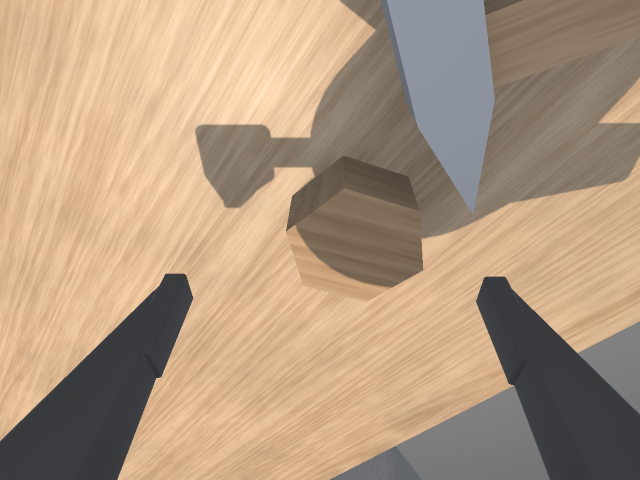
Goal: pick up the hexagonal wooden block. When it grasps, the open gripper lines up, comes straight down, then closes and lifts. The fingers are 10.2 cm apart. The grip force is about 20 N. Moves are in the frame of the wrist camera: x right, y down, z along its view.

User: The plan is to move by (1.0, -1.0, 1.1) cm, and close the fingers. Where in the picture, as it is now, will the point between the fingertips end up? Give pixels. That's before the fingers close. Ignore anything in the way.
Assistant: (358, 259)

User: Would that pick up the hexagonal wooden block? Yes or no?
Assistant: No
